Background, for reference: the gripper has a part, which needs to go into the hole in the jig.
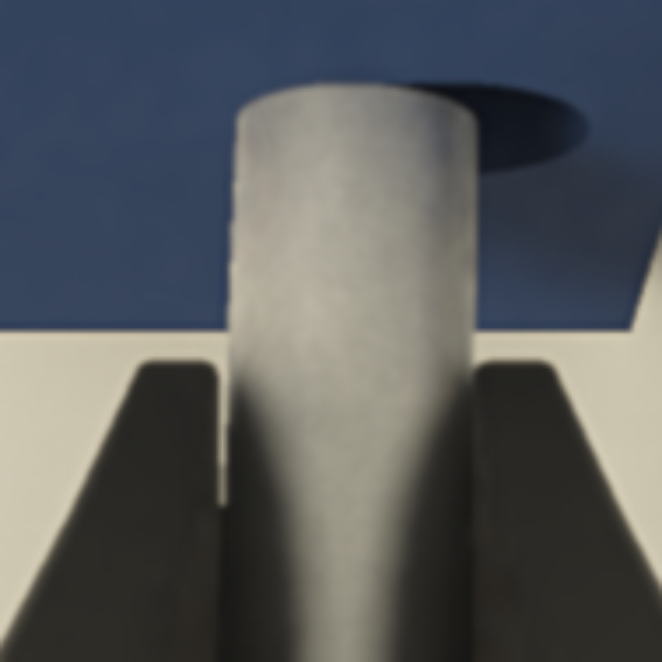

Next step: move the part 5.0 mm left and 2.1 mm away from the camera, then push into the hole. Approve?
No. That move goes the wrong way. Move the part 5.0 mm right and 2.1 mm away from the camera. Then push it straight in.
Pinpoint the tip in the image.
(357, 125)
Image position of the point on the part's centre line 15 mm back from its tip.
(350, 384)
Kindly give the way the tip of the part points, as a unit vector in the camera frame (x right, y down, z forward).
[0.03, -0.91, 0.42]
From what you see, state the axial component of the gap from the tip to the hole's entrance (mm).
0.3
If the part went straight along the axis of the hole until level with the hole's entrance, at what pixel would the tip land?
(357, 120)
